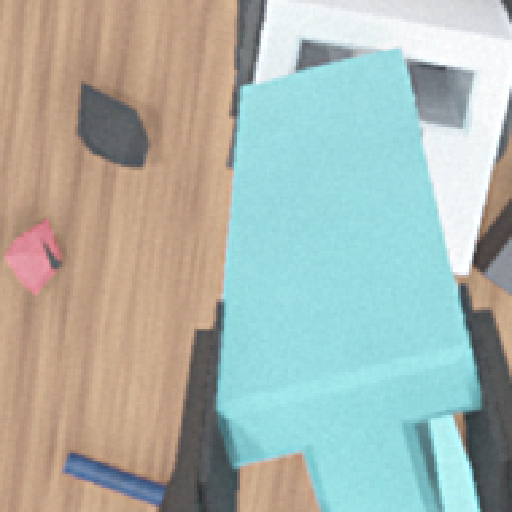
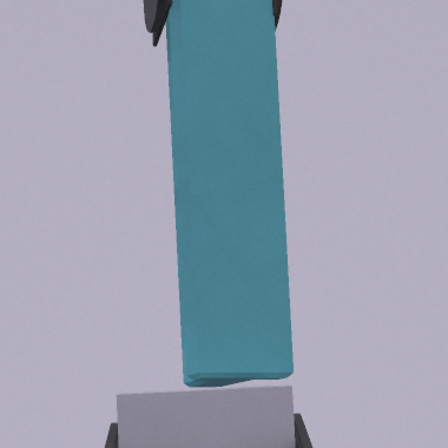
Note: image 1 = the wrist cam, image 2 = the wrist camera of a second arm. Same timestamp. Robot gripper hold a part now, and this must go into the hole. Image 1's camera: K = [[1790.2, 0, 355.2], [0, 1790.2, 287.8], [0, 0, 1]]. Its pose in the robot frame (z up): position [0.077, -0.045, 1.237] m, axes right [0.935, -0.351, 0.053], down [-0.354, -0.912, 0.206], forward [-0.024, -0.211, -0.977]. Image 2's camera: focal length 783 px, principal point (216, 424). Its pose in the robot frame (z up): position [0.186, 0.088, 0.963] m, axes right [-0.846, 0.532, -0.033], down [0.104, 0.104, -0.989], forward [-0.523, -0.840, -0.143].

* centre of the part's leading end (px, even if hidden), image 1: (341, 139)
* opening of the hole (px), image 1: (372, 141)
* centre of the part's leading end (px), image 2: (224, 382)
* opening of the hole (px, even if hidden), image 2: (204, 395)
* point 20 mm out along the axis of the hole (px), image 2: (200, 319)
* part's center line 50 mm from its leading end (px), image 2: (214, 194)
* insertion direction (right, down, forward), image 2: [0.05, 1.00, -0.03]
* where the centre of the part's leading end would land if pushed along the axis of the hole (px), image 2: (224, 393)
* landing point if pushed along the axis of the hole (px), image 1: (340, 134)
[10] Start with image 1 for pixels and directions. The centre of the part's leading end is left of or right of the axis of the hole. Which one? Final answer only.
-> left
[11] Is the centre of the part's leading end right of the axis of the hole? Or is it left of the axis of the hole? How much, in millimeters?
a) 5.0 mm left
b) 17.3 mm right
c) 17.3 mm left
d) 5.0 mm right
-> a
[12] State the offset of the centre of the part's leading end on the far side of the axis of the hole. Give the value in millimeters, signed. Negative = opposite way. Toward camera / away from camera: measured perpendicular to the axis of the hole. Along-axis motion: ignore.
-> -1.8
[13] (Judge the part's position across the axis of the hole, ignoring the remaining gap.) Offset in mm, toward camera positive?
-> 1.8 mm
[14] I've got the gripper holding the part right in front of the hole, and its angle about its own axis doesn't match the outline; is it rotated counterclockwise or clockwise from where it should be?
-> It's rotated 25° counterclockwise from where it should be.
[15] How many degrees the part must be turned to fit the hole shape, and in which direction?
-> 25° clockwise
